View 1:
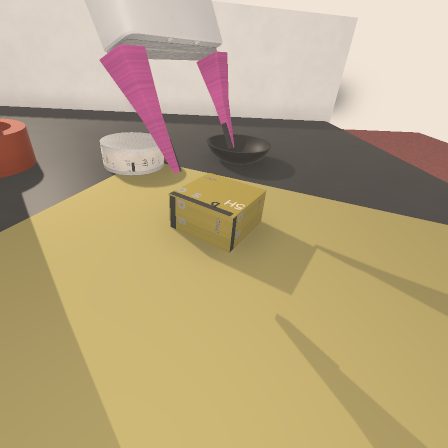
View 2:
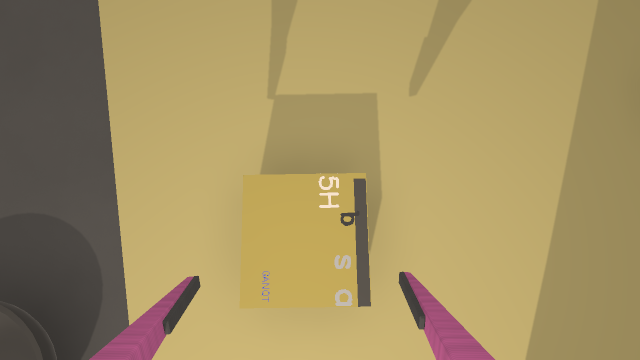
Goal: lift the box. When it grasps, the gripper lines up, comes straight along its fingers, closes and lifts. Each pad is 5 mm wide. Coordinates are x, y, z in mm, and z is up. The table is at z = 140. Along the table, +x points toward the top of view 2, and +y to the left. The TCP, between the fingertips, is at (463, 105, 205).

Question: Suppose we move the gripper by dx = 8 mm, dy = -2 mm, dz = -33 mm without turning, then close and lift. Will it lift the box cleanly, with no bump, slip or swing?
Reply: Yes.

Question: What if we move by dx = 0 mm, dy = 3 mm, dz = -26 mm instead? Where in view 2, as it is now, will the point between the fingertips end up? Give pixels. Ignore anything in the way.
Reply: (297, 268)

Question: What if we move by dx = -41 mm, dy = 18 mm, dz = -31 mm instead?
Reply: (267, 353)

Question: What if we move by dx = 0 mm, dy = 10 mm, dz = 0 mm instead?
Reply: (274, 278)

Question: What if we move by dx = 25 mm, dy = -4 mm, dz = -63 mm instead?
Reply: (313, 220)

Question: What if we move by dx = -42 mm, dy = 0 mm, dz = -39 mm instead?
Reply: (304, 348)
